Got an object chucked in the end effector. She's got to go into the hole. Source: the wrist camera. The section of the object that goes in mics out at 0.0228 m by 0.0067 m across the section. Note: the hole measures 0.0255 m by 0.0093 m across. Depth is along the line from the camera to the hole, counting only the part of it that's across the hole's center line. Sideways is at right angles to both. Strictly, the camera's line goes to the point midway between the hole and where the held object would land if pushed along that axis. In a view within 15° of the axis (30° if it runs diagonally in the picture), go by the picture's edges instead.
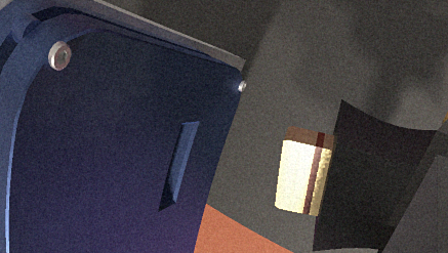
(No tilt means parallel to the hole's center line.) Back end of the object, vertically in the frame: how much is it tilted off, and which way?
12°, up

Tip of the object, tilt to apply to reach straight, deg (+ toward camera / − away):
-4°

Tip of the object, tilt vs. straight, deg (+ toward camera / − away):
4°

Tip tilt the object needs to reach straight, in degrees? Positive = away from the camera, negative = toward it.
+4°

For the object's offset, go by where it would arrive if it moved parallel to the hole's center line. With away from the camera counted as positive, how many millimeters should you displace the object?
7.0 mm

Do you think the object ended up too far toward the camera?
Yes

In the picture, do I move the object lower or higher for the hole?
Move it lower in the picture.

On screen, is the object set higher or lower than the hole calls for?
higher
